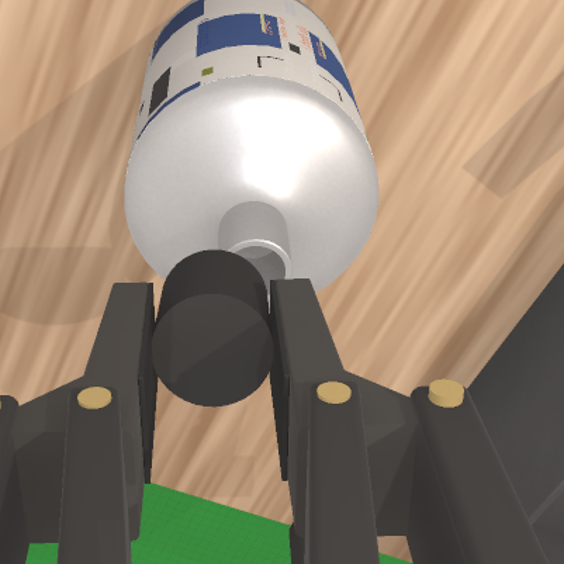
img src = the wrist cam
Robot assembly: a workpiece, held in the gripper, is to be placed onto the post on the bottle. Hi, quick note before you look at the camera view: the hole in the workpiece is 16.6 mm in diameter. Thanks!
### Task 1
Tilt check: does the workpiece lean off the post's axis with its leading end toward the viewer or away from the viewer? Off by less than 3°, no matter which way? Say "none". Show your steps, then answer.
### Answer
Leading end at (214,300)
20 mm back along its center line: (212,339)
If it were straight, that would be at (213,363)
The difference has a component of 21.8 px toward the viewer
At about 4.68 px/mm, that's 21.8 / 4.68 = 4.7 mm
Its tail end leans asin(4.7 / 20) = 14° that way, so its leading end points away from the viewer
Answer: away
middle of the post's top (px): (255,272)
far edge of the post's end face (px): (255,303)
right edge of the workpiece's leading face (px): (267,298)
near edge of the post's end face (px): (254,240)
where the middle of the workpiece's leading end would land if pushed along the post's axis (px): (214,278)
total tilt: 13°
